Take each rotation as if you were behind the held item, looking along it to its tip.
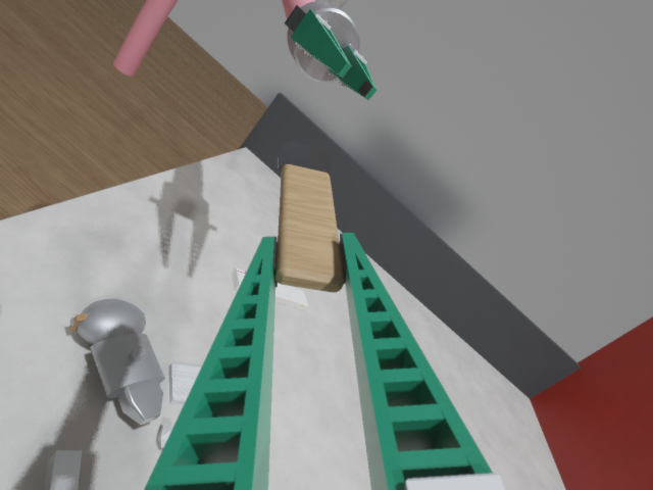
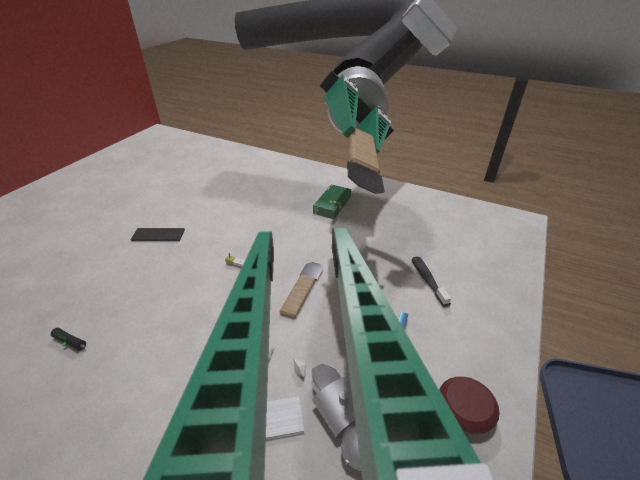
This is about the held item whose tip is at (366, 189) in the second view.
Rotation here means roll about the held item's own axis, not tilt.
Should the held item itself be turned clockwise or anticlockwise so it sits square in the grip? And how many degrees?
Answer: Anticlockwise, 17 degrees
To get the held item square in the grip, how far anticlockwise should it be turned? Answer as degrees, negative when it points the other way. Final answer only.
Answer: +17
